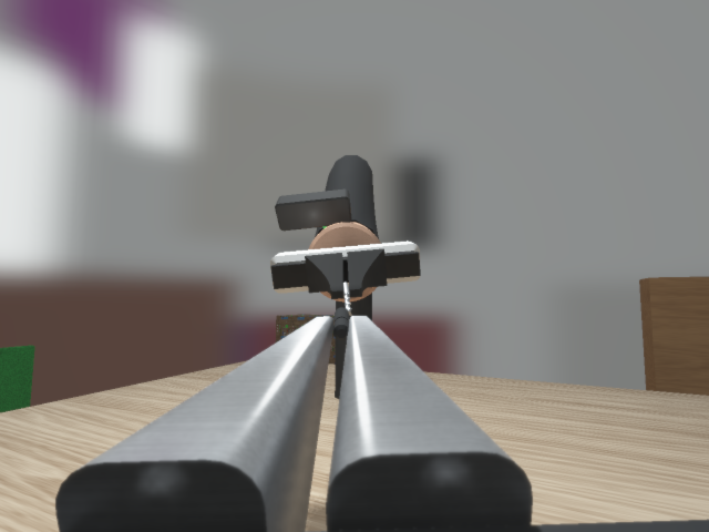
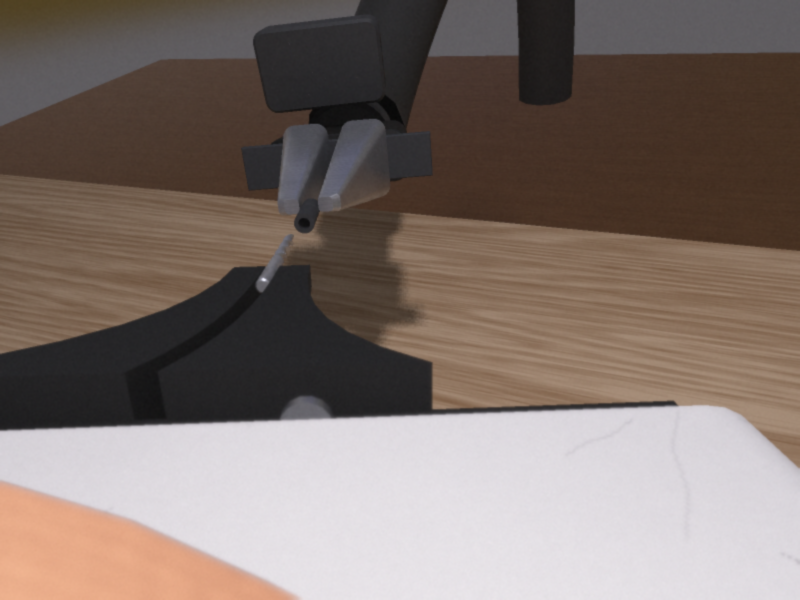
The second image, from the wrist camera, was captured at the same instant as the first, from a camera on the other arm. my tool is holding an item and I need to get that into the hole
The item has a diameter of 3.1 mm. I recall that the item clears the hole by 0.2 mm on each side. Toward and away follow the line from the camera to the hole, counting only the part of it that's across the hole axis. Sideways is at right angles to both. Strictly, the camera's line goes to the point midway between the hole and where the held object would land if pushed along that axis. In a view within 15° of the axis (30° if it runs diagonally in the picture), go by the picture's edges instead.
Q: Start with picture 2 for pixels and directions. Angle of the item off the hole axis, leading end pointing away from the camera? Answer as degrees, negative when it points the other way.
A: 4

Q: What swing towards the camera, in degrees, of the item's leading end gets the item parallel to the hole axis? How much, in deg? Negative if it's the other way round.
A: 4

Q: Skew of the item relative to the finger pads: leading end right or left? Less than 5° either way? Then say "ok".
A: ok

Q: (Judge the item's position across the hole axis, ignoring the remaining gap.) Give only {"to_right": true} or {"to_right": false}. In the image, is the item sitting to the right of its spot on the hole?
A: {"to_right": false}

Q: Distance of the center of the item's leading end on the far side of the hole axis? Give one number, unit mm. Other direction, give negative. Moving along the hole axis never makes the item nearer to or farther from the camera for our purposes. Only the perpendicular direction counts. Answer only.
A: 4

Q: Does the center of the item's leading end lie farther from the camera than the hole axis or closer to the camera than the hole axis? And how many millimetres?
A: farther, 4 mm

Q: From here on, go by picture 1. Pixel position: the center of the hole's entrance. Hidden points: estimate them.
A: [341, 314]

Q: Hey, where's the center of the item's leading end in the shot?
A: [349, 313]

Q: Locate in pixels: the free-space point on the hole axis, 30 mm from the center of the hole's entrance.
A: [341, 297]

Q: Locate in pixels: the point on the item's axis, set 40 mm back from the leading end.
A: [346, 288]

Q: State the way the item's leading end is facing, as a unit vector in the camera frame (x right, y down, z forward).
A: [0.08, 0.23, -0.97]

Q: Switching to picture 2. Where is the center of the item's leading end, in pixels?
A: [290, 238]

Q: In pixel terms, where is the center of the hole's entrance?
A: [304, 223]

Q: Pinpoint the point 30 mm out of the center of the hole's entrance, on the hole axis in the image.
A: [291, 252]

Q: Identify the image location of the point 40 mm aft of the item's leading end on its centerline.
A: [269, 275]

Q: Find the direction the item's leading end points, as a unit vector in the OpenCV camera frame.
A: [-0.07, -0.30, 0.95]

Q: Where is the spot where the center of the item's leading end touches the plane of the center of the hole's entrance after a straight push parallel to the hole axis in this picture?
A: [293, 231]

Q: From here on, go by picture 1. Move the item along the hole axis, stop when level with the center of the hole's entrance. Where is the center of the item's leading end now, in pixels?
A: [349, 318]

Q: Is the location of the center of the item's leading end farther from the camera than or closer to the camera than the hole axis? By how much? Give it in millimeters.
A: farther, 2 mm

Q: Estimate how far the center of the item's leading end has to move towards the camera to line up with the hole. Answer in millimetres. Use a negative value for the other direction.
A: 2
